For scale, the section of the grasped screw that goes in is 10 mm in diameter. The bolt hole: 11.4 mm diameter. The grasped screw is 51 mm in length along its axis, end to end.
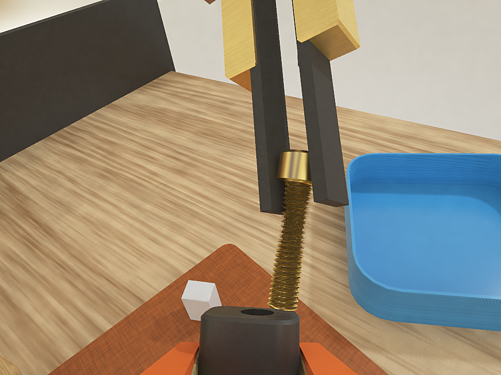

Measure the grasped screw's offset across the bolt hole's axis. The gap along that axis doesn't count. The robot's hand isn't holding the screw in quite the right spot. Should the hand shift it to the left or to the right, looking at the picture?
It should shift it to the left.

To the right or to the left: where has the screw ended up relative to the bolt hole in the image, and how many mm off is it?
To the right, 8 mm

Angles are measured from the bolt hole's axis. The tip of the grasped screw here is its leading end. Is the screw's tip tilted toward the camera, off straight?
No.

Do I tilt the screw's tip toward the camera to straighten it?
Yes.

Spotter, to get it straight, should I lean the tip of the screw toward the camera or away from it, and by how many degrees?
Toward the camera, 4°

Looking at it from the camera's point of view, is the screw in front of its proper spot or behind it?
front

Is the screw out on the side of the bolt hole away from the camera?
No

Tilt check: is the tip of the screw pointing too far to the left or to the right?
left

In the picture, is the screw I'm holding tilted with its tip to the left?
Yes
